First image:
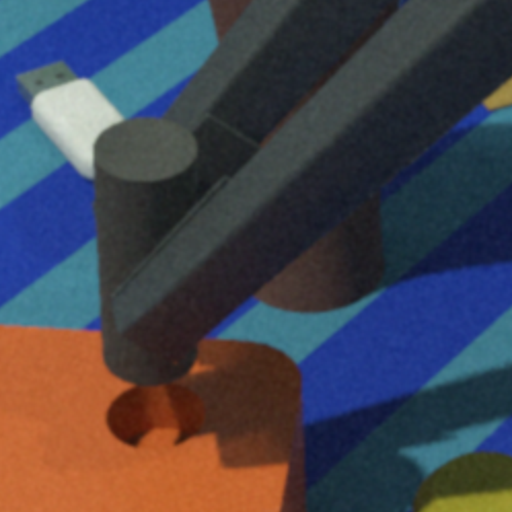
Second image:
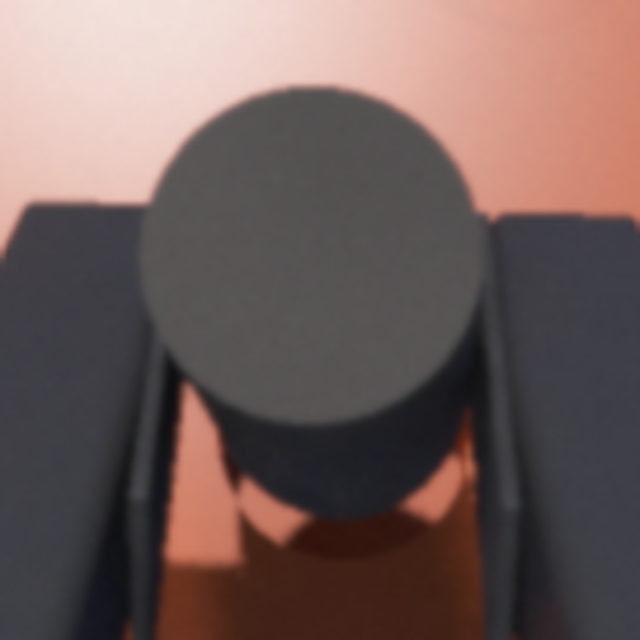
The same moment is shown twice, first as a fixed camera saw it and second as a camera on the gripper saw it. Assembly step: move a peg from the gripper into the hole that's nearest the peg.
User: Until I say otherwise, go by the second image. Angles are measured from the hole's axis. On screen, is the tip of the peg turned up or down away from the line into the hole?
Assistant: up
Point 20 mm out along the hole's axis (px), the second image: (346, 372)
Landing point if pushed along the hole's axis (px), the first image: (155, 416)
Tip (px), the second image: (340, 389)
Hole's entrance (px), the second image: (343, 431)
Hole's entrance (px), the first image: (155, 415)
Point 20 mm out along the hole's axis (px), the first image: (147, 327)
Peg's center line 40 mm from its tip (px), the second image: (313, 263)
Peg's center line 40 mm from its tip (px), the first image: (145, 164)
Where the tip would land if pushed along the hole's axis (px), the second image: (338, 430)
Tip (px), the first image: (150, 353)
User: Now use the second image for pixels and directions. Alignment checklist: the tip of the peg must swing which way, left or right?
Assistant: left
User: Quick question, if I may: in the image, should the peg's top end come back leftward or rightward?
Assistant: It should come back 2° rightward.
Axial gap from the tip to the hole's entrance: 14.5 mm
